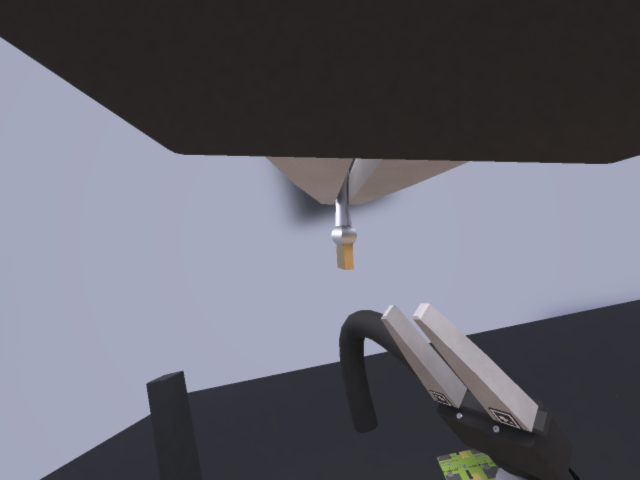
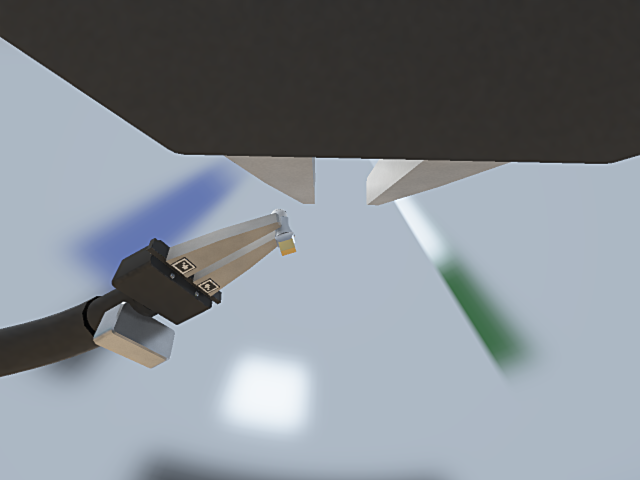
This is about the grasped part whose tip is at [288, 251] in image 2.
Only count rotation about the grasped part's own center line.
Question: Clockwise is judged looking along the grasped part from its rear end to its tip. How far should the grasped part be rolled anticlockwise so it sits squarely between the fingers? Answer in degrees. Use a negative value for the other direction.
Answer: -16

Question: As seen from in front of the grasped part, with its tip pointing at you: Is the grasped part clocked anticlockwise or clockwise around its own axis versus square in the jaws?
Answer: clockwise
